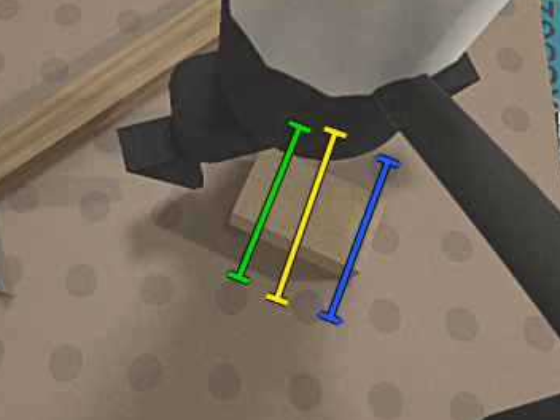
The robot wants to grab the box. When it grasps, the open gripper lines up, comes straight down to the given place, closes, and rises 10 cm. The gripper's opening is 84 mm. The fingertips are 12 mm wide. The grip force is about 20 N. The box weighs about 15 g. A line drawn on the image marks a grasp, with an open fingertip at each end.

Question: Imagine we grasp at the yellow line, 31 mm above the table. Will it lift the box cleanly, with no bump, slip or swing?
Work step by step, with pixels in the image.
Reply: Open fingertips: (276, 299) and (335, 132)
Way in: clear.
Between the pads: nothing. They close 6 mm short of it.
Answer: No.
